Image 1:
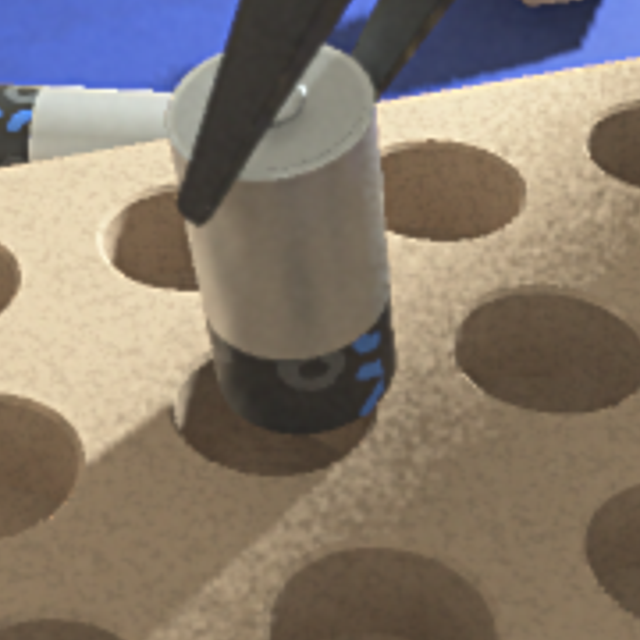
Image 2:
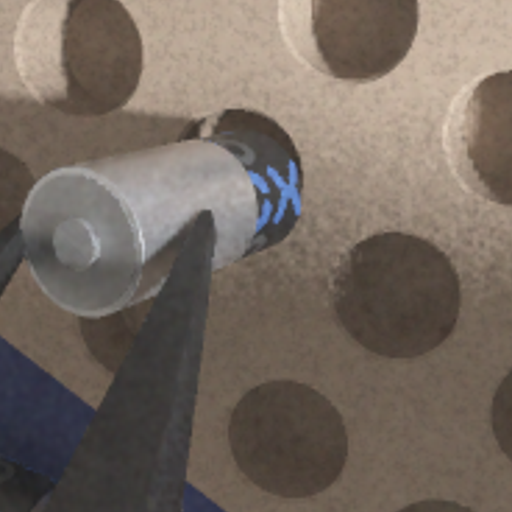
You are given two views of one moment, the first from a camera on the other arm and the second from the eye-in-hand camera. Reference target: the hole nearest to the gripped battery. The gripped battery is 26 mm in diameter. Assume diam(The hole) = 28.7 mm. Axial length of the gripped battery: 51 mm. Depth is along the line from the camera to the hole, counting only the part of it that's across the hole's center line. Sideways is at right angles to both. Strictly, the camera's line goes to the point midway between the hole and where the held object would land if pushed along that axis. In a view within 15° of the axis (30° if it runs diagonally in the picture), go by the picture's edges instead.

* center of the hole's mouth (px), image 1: x=272, y=403
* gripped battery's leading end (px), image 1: x=306, y=366
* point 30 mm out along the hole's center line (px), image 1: x=276, y=236
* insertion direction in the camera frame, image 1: [0.03, 0.76, 0.64]
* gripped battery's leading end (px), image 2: x=250, y=189
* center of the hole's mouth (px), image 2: x=236, y=174
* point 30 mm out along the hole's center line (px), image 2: x=172, y=203
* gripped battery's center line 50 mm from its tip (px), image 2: x=79, y=243
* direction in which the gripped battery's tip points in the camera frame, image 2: [0.34, -0.15, 0.93]
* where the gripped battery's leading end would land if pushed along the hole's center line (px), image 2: x=258, y=185
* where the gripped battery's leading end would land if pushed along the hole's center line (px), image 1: x=305, y=390
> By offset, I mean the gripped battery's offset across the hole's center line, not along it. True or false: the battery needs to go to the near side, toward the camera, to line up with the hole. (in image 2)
False
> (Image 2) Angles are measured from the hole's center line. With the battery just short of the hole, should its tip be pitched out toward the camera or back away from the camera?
Back away from the camera
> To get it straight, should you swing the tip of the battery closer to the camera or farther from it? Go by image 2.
farther
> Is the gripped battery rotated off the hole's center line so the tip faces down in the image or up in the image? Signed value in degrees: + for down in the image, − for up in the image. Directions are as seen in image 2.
+5.6
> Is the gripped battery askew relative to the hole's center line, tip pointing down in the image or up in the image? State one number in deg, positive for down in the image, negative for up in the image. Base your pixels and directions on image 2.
+5.6
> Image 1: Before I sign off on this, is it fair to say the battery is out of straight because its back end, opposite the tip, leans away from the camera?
No
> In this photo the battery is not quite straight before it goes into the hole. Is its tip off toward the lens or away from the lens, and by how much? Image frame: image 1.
Away from the lens, 9.4°
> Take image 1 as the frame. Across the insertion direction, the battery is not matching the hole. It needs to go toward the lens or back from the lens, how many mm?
Toward the lens, 3 mm.
